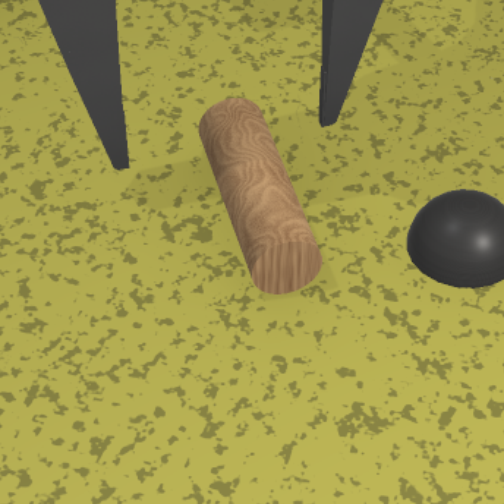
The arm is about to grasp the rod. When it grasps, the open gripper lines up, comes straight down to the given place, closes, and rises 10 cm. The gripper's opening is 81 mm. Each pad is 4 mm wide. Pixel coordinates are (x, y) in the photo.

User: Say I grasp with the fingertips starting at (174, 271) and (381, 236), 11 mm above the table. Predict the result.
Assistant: It's held firmly, and lifts cleanly.
